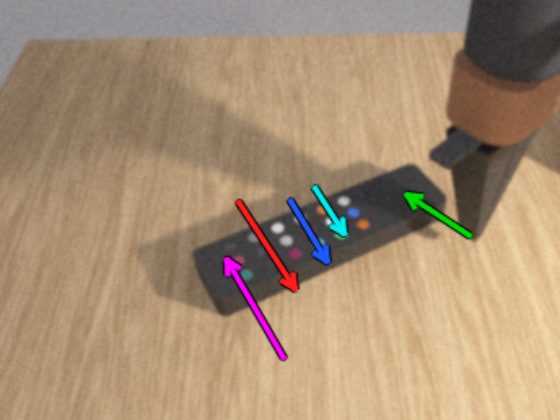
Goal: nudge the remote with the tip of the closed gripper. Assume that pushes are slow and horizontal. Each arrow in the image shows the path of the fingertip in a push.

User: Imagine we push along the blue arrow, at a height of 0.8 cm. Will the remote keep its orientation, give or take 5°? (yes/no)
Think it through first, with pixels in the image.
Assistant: The push goes from (290, 200) to (327, 261).
In the image, it goes mostly down.
The center of mass is at (326, 233).
The push's line passes left of the center of mass.
Pushing down, left of the center of mass, turns it counterclockwise.
Answer: no
